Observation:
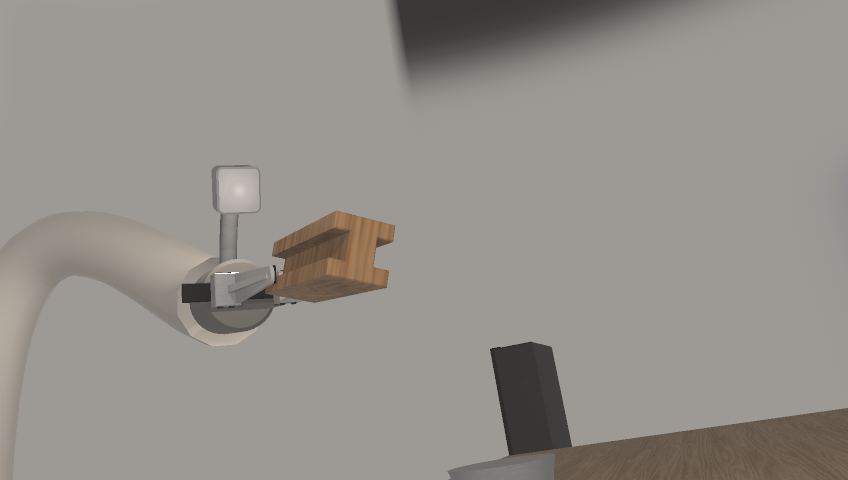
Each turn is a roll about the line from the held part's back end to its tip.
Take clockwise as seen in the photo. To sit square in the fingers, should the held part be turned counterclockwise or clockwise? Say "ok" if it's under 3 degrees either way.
Counterclockwise
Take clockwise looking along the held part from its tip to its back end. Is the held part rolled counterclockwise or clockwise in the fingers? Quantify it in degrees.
13 degrees clockwise
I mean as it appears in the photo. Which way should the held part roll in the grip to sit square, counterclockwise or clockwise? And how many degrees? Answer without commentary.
13 degrees counterclockwise
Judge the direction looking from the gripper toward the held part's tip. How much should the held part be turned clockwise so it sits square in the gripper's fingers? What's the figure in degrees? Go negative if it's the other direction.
13
